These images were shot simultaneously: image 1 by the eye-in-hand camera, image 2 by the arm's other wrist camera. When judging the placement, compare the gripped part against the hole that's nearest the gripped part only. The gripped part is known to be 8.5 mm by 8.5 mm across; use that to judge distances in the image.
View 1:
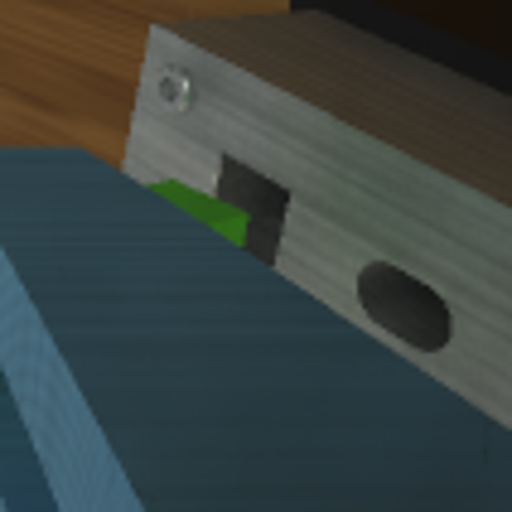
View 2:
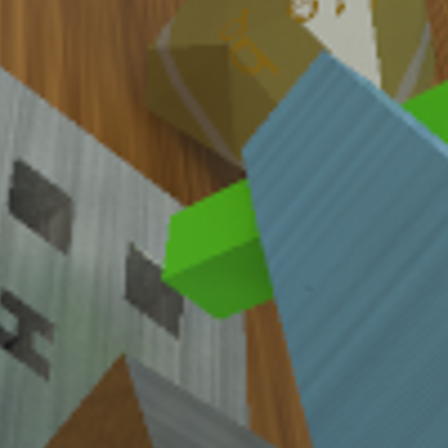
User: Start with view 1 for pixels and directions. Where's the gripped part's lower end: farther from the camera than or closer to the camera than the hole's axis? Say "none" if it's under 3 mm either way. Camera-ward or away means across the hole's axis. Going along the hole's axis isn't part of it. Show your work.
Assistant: View 1: tip at (204, 233), hole at (246, 209)
View 2: tip at (192, 268), hole at (155, 290)
Let g be the gap along the axis, d the offset away from view 1's camera, and s the offset downward in view 1
s ≈ 1.8 mm
In view 1 it looks 4.4 mm out along the axis: 0.7 g + 0.71 d = 4.4
In view 2 it looks 0.2 mm across the axis (down is positive): -0.94 d - 0.35 s = 0.2
Solving: g = 7.2 mm, d = -0.9 mm
So: none
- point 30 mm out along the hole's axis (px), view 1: (12, 240)
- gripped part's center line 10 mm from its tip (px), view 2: (258, 238)
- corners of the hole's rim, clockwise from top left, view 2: (128, 241), (184, 283), (183, 342), (125, 298)
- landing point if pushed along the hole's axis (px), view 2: (148, 298)
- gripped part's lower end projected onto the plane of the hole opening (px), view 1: (258, 226)
